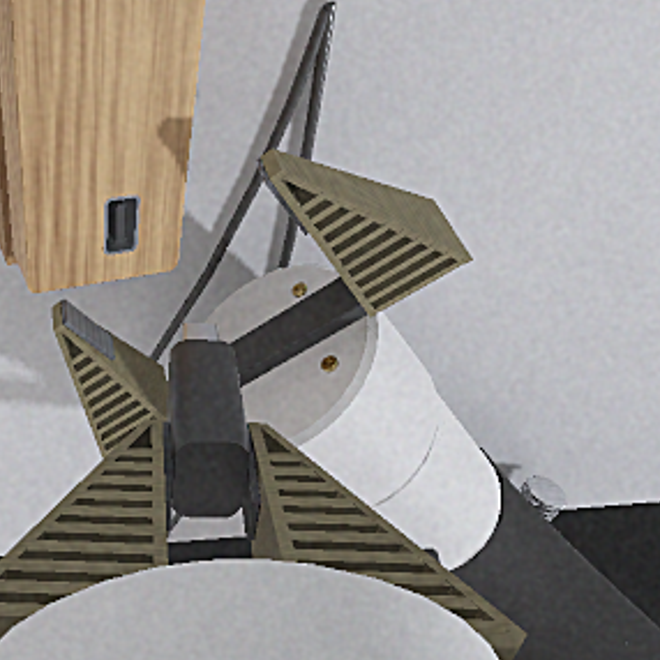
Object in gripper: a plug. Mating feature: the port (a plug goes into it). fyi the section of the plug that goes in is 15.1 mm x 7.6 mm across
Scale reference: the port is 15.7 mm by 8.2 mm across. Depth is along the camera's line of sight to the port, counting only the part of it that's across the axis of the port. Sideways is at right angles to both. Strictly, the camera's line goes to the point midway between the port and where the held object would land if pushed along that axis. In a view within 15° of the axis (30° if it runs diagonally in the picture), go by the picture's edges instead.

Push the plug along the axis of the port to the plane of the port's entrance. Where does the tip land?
(121, 228)
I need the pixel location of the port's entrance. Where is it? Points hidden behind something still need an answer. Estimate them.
(121, 225)
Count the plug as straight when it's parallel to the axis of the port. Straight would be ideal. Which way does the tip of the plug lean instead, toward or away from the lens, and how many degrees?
Away from the lens, 17°
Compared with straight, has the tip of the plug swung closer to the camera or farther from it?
farther
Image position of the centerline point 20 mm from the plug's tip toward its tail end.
(202, 406)
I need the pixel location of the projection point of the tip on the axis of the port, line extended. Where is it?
(198, 349)
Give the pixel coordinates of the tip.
(197, 352)
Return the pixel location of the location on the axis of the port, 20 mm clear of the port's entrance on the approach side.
(146, 266)
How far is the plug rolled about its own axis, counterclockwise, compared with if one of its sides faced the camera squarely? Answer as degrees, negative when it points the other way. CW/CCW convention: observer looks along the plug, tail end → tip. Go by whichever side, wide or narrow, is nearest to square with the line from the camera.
-9
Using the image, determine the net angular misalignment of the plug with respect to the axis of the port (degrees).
22
